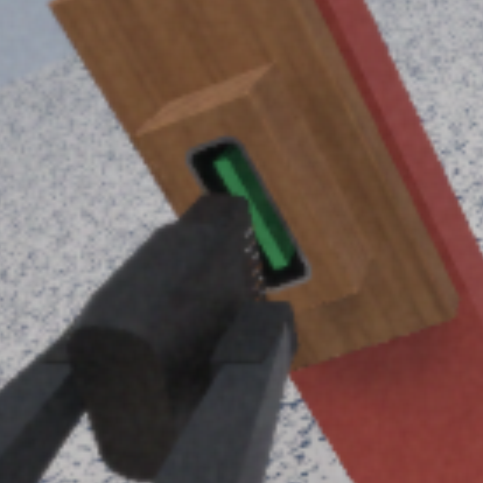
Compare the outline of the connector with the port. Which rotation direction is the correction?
Counterclockwise

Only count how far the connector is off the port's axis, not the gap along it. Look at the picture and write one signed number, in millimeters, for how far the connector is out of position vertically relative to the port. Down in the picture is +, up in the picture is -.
+3 mm

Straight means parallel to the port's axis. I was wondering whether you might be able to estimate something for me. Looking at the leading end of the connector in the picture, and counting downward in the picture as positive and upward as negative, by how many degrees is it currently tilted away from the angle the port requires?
-2°

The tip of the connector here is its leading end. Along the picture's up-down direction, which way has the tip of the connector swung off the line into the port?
Upward

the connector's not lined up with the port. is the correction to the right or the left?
to the left

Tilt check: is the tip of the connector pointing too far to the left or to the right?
right

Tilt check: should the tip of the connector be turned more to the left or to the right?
left

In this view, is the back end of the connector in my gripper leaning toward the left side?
Yes
